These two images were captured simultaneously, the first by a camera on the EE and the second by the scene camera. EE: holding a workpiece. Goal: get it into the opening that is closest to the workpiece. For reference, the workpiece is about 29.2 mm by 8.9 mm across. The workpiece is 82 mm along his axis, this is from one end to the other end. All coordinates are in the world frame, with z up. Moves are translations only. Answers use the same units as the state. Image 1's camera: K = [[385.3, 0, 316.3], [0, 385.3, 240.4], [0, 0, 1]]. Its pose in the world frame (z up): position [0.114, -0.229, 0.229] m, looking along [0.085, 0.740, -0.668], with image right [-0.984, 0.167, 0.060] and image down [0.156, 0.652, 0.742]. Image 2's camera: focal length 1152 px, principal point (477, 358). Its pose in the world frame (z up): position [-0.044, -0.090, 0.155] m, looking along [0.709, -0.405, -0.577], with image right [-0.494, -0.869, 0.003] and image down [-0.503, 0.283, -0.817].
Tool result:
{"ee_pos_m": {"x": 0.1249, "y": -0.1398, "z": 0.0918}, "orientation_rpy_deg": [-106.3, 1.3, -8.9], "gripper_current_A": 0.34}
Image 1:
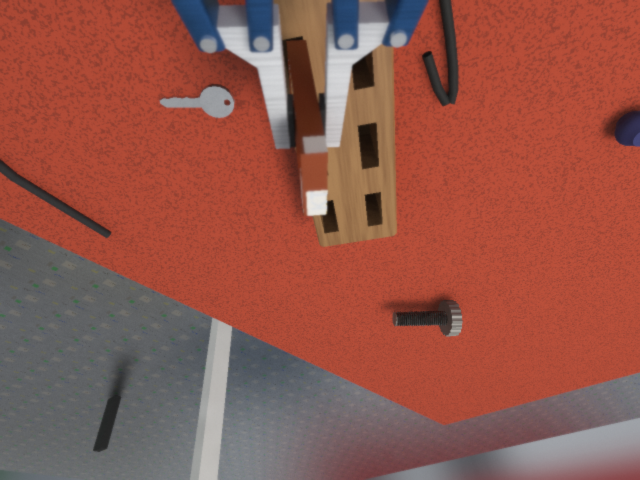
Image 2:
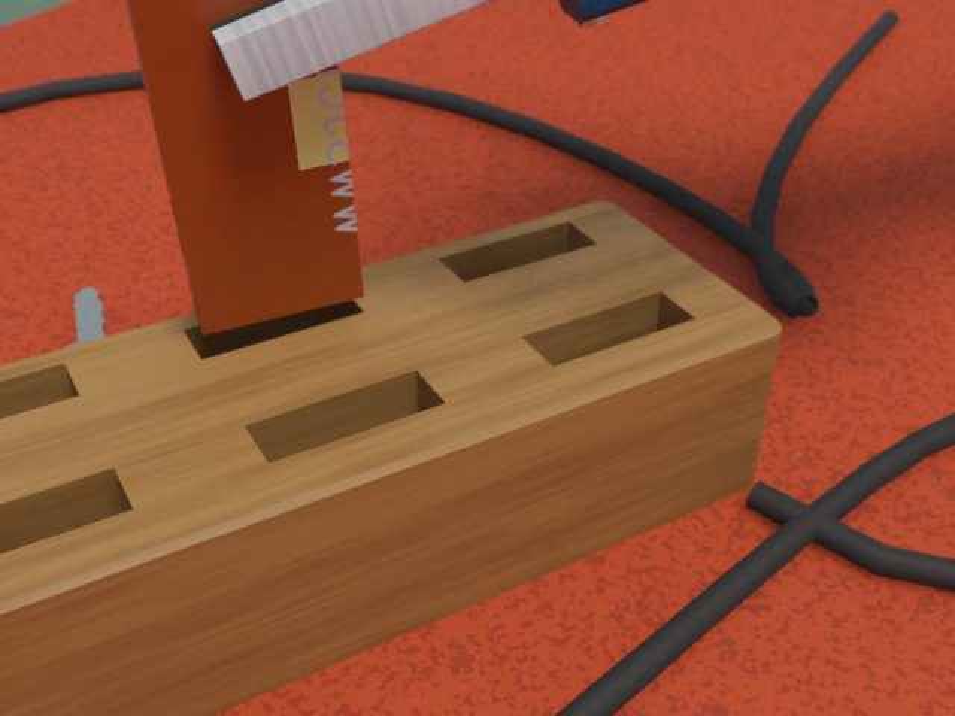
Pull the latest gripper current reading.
0.34 A
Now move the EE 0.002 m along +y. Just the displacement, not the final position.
{"x": 0.0000, "y": 0.0020, "z": 0.0000}
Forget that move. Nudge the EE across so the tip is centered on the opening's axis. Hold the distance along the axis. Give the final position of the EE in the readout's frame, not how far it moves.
{"x": 0.1249, "y": -0.1385, "z": 0.0918}
